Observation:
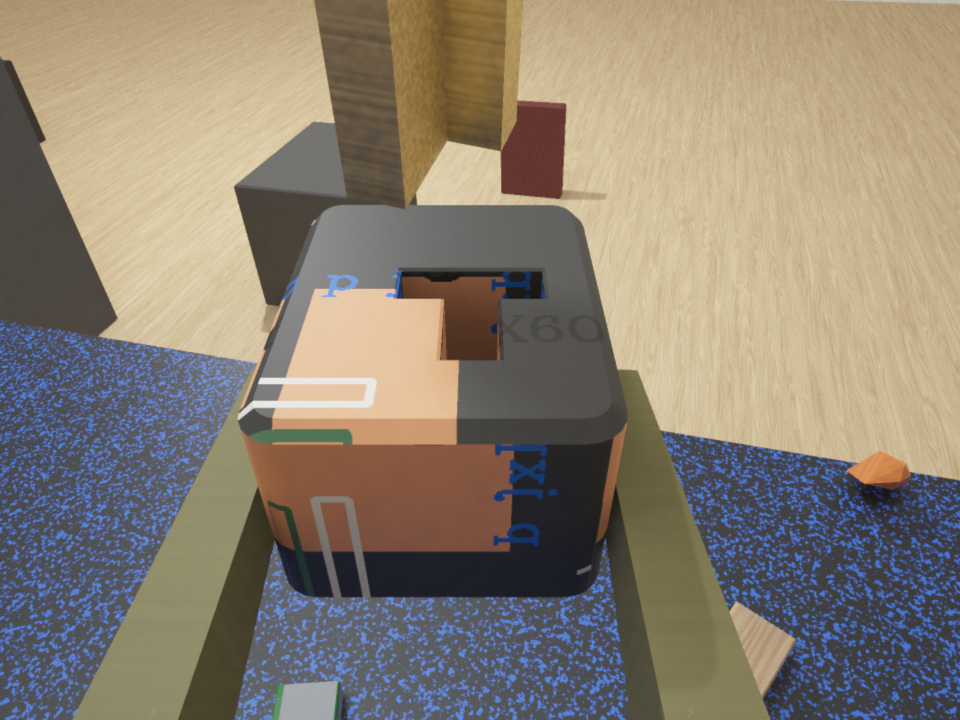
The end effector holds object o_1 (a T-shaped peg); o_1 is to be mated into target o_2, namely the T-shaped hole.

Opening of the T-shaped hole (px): (471, 309)
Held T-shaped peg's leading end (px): (409, 151)
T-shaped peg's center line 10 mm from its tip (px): (402, 51)
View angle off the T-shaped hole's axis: 55°
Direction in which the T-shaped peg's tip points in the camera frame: [-0.01, 0.63, 0.77]
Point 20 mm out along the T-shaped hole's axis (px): (469, 138)
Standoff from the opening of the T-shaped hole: 18 mm
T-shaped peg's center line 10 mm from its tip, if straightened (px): (402, 42)
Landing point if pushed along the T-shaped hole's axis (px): (420, 306)
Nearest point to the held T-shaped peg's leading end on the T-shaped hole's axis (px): (469, 154)
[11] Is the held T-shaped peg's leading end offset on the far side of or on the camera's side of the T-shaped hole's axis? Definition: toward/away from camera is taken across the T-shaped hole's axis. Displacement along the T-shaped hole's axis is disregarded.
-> Far side
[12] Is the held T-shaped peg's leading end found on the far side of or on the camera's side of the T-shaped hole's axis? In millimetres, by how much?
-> 1 mm to the far side
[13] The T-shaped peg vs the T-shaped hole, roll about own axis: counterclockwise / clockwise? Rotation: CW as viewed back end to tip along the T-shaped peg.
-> Clockwise
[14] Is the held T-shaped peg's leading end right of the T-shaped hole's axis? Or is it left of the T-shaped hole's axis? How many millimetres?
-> 6 mm left
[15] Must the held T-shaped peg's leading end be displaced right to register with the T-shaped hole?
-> Yes
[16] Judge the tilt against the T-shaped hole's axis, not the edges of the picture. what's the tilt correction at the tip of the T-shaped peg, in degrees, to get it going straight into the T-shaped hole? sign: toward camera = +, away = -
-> +11°
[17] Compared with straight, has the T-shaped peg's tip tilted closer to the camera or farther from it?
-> Farther from the camera.
